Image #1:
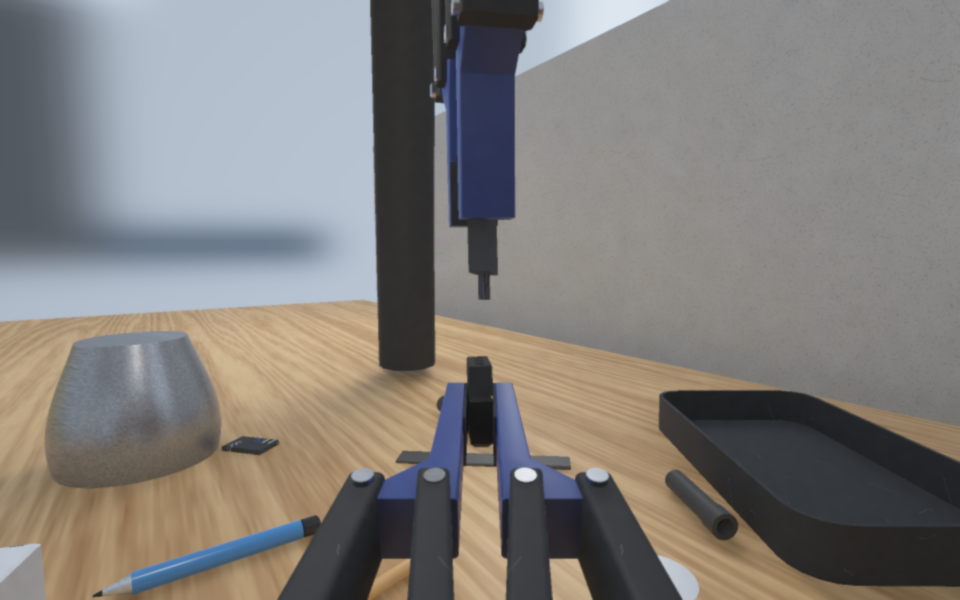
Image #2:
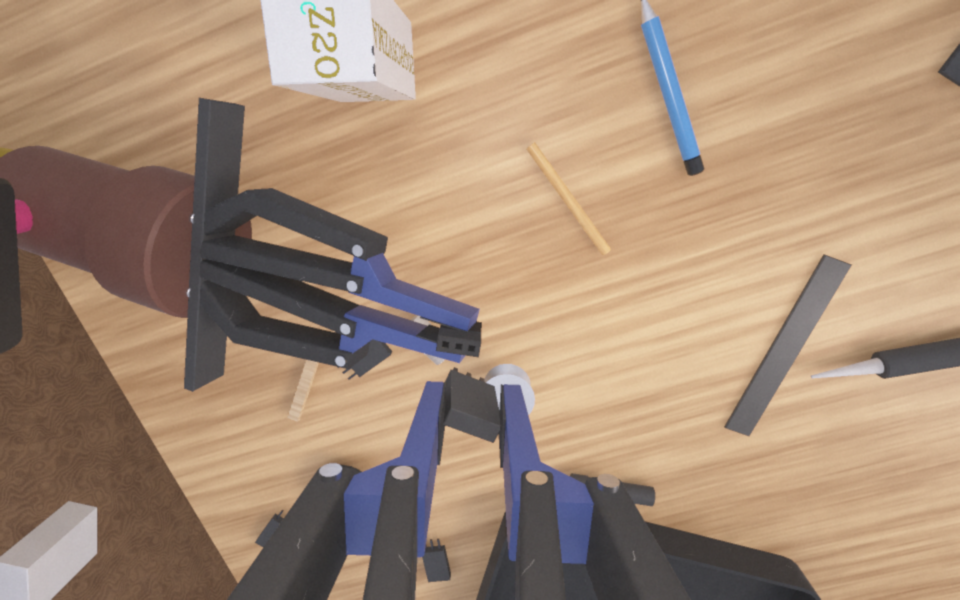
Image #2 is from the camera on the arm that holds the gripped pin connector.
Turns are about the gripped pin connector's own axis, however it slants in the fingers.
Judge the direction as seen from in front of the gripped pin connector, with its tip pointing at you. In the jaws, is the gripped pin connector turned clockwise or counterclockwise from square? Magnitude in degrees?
Counterclockwise, 22°

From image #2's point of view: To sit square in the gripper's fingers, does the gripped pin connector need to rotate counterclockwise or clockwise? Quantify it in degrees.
Counterclockwise, 22°
